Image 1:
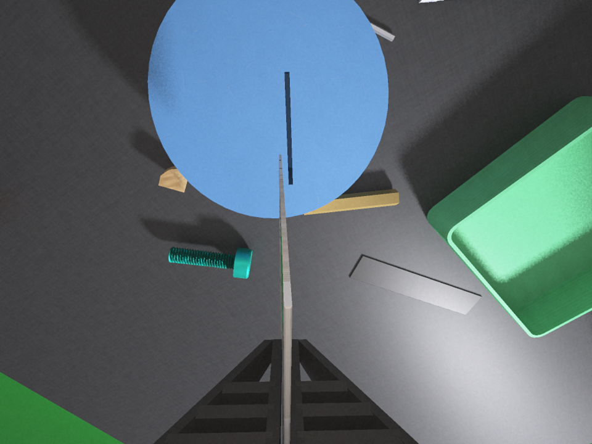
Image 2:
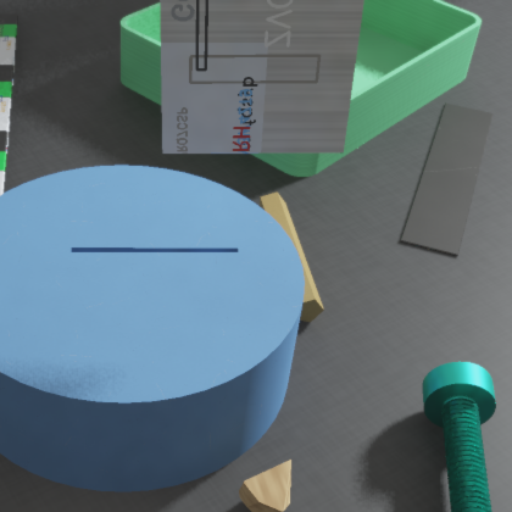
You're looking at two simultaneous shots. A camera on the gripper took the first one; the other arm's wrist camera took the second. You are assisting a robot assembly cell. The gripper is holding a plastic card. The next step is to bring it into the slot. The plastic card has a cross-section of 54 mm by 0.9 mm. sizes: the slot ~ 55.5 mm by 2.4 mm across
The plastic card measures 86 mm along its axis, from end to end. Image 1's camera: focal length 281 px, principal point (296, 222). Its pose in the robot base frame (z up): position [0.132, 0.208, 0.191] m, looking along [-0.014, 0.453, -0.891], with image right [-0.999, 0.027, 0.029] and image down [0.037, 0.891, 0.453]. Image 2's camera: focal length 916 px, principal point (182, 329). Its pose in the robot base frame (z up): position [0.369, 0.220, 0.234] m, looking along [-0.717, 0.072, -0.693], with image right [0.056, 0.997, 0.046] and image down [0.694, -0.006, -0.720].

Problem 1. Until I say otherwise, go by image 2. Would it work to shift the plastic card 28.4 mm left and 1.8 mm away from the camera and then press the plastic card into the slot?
No. Swing the plastic card's tail end 3° right, pivoting on its tip. Twist it 3° counterclockwise, as seen from its tail end. Then make that move, and slide it straight in.
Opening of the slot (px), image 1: (289, 133)
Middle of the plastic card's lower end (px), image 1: (280, 218)
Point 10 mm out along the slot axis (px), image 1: (289, 136)
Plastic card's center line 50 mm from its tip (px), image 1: (282, 293)
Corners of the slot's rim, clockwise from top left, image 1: (284, 71), (289, 71), (292, 184), (288, 184)
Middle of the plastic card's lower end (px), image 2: (252, 152)
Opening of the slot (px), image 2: (155, 250)
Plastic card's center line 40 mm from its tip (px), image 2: (260, 23)
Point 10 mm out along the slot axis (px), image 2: (155, 226)
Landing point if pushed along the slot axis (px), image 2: (240, 259)
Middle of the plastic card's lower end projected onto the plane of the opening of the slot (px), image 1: (281, 185)
